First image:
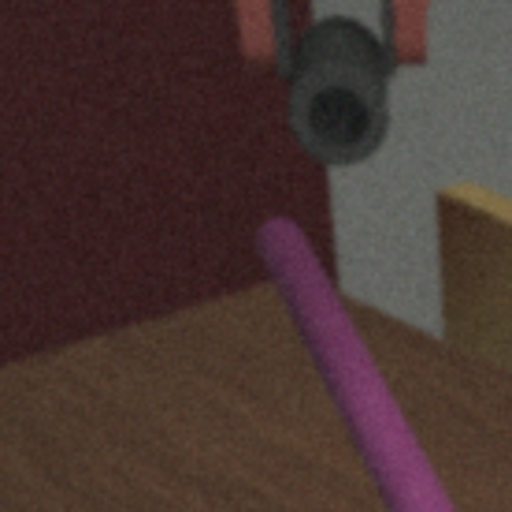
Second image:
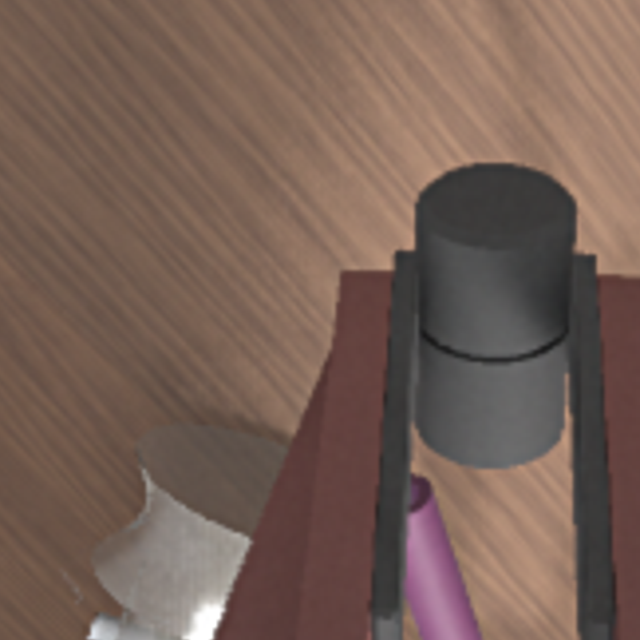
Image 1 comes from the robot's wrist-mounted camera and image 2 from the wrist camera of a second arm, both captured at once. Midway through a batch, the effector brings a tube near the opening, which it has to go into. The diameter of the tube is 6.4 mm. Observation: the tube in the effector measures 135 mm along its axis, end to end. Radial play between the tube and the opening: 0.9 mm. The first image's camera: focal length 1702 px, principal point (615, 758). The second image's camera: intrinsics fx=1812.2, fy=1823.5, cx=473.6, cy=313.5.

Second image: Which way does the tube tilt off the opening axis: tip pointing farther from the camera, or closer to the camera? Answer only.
Closer
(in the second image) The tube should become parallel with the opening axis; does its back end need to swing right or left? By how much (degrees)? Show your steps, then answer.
Tip at (402, 495)
10 mm back along its center line: (426, 564)
If it were straight, that would be at (402, 569)
The difference has a component of 23.8 px right
At about 9.5 px/mm, that's 23.8 / 9.5 = 2.5 mm
Its back end leans asin(2.5 / 10) = 14° that way, so its tip points left
Answer: 14° left
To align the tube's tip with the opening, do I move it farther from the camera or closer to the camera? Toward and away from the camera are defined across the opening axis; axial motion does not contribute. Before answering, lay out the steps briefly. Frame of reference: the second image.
The second image: tip at (402, 495), opening at (489, 424)
The first image: tip at (279, 240), opening at (338, 117)
Let g be the gap along the axis, d the offset away from the second image's camera, and s the offset to the right in the second image
s ≈ -8.4 mm
In the second image it looks 7.5 mm out along the axis: 0.79 g - 0.61 d - 0.02 s = 7.5
In the first image it looks 16.1 mm out along the axis: 0.32 g + 0.95 d - 0.08 s = 16.1
Solving: g = 17.3 mm, d = 10.4 mm
Answer: Closer
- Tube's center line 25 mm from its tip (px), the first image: (324, 327)
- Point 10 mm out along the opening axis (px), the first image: (337, 142)
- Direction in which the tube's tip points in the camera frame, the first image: [-0.36, -0.63, 0.69]
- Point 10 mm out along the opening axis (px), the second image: (486, 508)
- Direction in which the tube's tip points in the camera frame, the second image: [-0.23, -0.78, -0.59]
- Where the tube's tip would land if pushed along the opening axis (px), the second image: (401, 356)
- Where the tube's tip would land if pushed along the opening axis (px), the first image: (283, 192)
